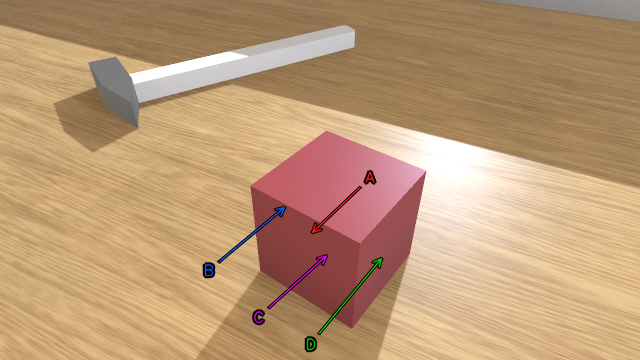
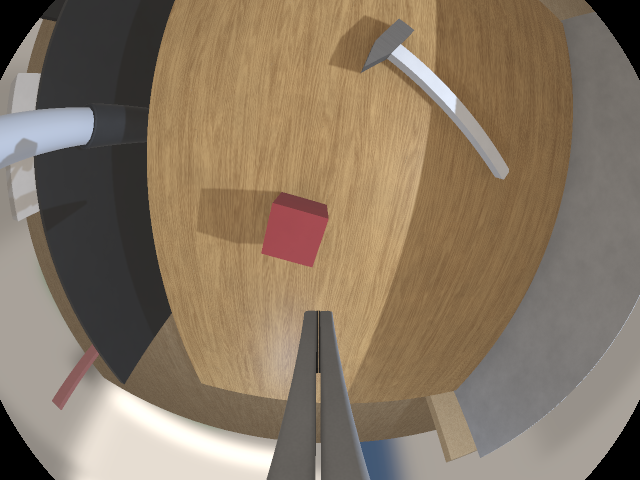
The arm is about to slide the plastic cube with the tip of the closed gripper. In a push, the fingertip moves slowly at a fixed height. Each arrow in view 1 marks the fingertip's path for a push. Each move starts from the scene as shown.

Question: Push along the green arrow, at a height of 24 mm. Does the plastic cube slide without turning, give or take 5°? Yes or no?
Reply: No

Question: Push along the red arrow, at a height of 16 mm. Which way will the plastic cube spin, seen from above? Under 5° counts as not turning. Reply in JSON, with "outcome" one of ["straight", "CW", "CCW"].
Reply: {"outcome": "CCW"}
